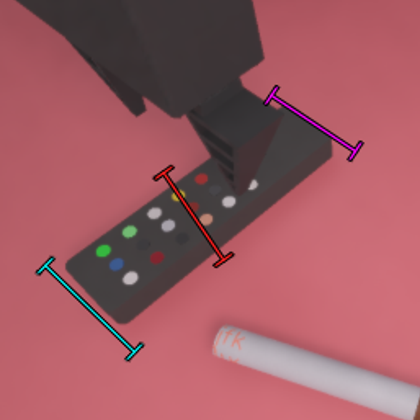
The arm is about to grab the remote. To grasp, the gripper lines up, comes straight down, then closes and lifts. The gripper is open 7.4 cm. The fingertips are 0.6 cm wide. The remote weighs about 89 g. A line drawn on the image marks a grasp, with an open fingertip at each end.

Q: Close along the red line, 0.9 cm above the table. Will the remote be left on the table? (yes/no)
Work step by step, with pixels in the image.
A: Open fingertips: [163, 172] and [223, 259]
Way in: clear.
The fingers overlap it by 0.8 cm from their tips.
Width at the pads: 4.3 cm
Once gripped, the pads press on it about 10° from head-on.
Weight: about 89 g
Center of mass: [213, 203], 1.3 cm horizontally from the middle of where it's gripped
The pads can hold that.
Answer: no
